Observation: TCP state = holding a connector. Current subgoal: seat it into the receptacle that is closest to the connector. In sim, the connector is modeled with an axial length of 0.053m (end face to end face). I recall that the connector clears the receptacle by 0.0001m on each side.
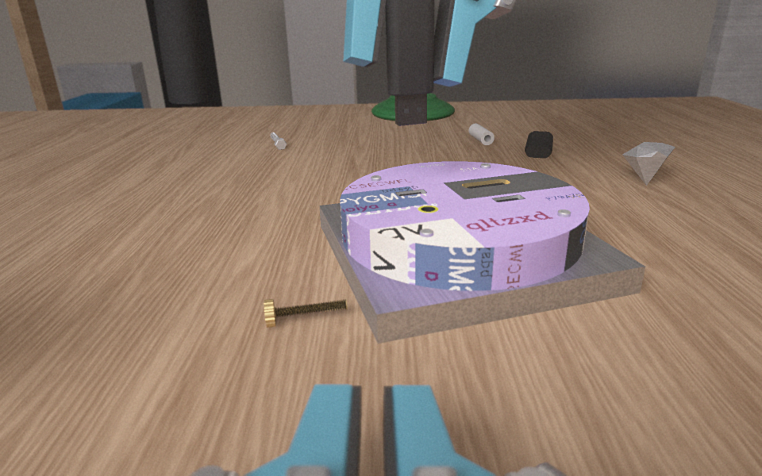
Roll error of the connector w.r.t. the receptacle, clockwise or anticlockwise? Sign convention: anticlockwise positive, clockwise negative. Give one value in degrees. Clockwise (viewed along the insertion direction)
0
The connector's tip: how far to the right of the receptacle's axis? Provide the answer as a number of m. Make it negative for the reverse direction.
0.000
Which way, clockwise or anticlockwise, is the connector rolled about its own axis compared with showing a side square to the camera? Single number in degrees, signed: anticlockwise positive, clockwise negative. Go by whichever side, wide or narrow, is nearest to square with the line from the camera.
+19
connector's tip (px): (411, 123)
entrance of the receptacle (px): (411, 192)
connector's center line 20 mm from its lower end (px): (410, 71)
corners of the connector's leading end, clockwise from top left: (395, 123), (423, 121), (427, 123), (398, 126)
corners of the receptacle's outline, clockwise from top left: (395, 192), (422, 189), (426, 192), (399, 196)
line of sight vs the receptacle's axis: 70 degrees
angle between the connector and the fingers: 22 degrees
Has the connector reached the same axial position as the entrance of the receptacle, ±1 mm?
no
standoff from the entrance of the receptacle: 0.029 m
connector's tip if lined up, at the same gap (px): (411, 123)
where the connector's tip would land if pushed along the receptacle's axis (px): (411, 192)
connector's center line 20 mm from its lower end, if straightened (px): (411, 71)
